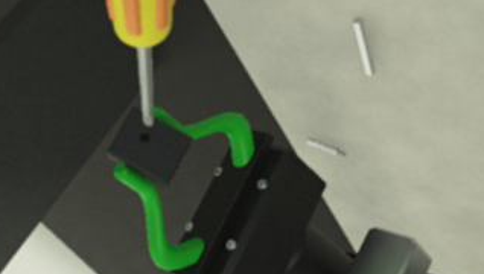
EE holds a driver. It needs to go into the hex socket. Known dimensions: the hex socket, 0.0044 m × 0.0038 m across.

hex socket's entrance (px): x=144, y=137
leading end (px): x=148, y=121
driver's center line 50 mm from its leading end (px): x=145, y=65
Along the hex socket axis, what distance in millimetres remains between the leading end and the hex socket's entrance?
Unclear when looking along the axis: roughly 19 to 45 mm. A look from the side would settle it.
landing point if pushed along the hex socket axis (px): x=147, y=137
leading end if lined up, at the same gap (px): x=145, y=120
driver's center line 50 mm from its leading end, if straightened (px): x=151, y=81
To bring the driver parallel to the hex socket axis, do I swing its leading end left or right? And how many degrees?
left, 2°
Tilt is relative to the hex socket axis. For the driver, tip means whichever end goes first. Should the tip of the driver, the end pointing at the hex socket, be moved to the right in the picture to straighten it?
No
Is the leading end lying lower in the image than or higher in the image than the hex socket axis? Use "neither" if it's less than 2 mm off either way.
neither
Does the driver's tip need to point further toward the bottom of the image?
No
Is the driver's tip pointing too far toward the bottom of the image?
Yes
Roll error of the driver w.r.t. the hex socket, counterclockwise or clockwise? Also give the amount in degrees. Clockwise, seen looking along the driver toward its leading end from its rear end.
Hard to tell from this view: somewhere between 13° clockwise and 27° counterclockwise. I'd look again from closer, or from another side.
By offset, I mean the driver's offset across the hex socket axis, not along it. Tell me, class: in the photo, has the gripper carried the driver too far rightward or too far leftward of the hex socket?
It has carried it too far rightward.
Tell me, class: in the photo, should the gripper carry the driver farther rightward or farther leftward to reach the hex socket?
It should carry it farther leftward.
